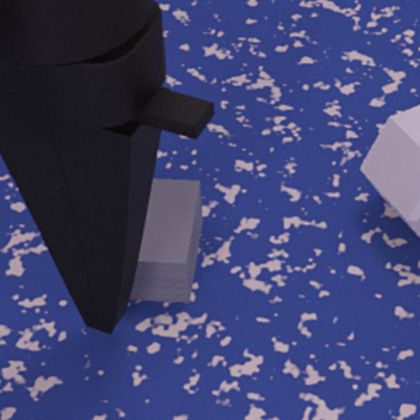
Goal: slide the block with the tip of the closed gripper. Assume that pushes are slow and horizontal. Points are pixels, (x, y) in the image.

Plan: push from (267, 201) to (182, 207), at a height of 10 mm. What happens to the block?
It slides, and turns counterclockwise by about 30° (seen from above).
